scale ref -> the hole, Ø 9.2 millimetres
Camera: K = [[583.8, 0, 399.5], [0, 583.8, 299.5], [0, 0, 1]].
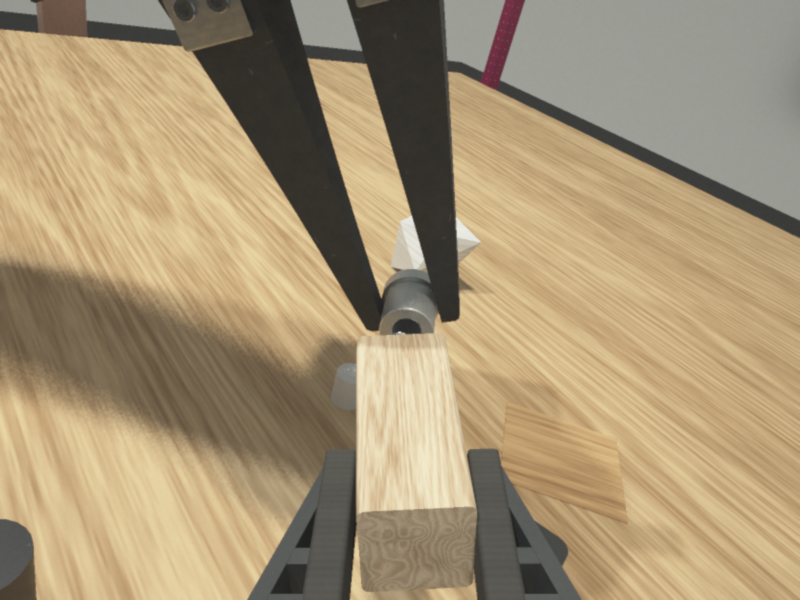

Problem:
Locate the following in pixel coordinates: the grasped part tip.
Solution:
[399, 342]

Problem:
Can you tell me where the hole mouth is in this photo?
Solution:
[406, 331]

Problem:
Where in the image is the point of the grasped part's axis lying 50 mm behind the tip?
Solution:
[409, 458]

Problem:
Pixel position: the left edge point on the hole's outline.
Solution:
[391, 329]

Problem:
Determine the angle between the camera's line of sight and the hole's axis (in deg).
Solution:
34°

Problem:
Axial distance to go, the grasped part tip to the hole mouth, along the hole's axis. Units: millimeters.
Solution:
5.0 mm

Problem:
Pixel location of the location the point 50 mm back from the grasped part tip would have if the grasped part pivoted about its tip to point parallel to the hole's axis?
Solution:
[377, 466]

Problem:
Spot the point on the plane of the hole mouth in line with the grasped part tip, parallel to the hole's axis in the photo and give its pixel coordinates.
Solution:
[400, 333]

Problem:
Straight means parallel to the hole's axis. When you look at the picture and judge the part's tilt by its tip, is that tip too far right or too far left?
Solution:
The tip is too far left.

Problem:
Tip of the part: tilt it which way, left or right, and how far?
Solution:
8° to the right

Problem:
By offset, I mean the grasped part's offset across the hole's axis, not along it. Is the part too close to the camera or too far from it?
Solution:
Too far

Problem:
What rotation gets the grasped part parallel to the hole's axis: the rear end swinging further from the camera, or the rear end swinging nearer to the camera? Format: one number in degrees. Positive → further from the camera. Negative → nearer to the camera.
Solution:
4

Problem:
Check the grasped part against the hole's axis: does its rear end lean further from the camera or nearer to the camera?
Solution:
Nearer
